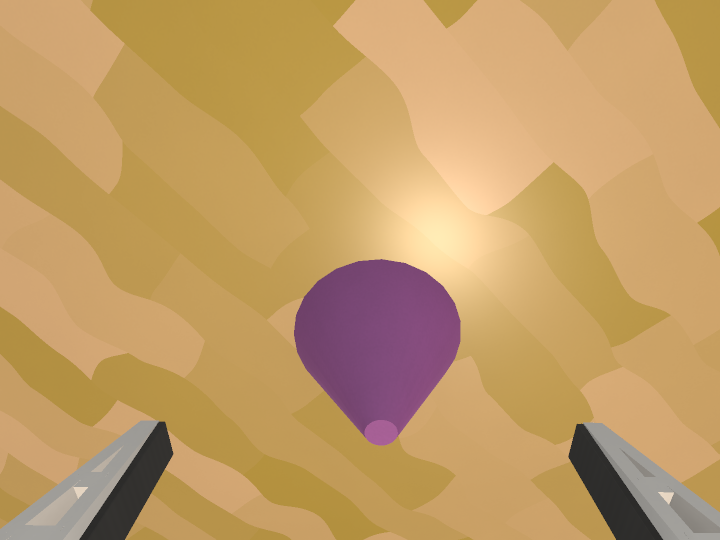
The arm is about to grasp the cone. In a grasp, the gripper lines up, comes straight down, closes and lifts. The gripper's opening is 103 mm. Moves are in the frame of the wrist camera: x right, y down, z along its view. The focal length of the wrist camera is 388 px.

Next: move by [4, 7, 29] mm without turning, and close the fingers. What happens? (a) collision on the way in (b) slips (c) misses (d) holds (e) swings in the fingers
b

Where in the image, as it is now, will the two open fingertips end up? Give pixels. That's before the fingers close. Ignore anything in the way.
[225, 420] and [536, 422]
